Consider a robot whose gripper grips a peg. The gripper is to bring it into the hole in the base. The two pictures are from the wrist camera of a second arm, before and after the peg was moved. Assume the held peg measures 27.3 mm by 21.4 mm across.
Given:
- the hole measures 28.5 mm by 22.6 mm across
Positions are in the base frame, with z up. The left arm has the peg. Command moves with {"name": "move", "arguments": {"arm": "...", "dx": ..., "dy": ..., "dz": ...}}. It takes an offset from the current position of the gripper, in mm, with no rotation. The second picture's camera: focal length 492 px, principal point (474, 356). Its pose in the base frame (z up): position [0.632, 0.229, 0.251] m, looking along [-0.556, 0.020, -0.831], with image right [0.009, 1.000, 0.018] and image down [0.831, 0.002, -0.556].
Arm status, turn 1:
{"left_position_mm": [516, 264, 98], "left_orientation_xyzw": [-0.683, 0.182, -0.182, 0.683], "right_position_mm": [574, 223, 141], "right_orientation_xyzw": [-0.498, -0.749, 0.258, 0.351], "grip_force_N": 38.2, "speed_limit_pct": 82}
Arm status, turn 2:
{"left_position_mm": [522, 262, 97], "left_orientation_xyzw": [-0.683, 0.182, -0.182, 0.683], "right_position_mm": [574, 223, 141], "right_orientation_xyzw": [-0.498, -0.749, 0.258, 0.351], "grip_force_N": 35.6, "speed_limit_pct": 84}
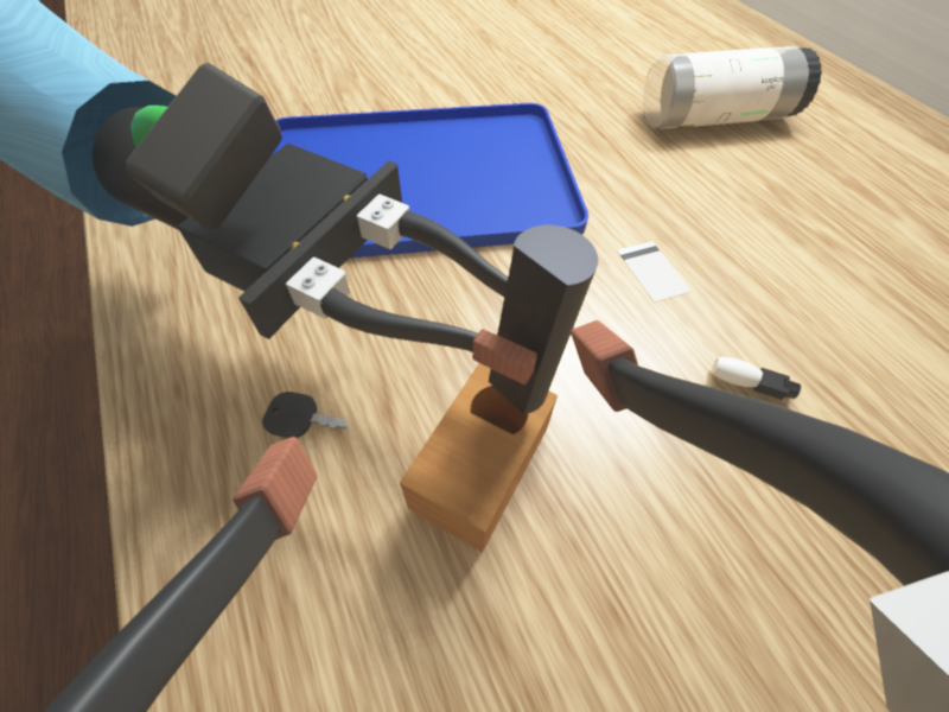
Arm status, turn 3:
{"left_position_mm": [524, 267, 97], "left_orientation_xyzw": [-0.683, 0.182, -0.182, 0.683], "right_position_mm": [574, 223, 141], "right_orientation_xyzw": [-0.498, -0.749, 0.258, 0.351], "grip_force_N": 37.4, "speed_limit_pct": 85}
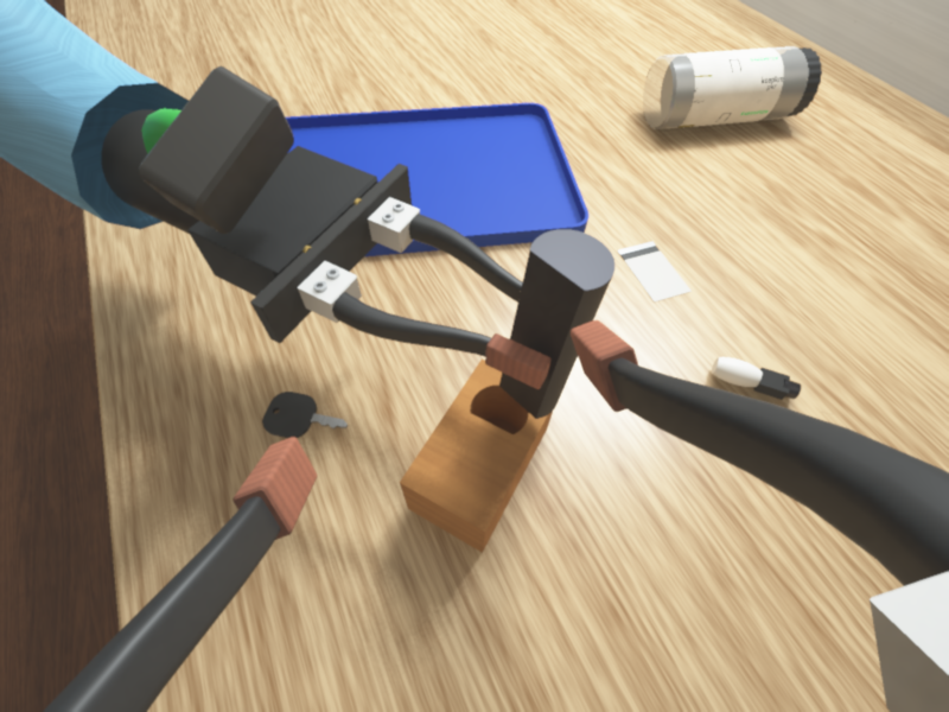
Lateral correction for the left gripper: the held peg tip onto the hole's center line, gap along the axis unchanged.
{"name": "move", "arguments": {"arm": "left", "dx": -1, "dy": -12, "dz": 0}}
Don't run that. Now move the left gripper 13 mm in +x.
{"name": "move", "arguments": {"arm": "left", "dx": 13, "dy": 0, "dz": 0}}
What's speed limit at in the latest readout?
85%
